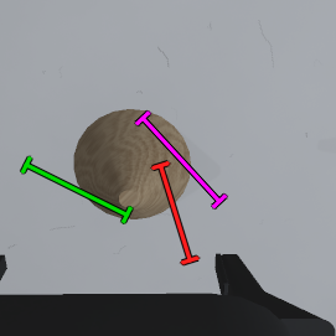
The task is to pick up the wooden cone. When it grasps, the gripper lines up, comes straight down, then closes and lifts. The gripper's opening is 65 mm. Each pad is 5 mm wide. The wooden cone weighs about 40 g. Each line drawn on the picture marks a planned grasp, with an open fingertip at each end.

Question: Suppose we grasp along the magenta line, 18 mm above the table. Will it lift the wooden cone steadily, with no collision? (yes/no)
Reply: no
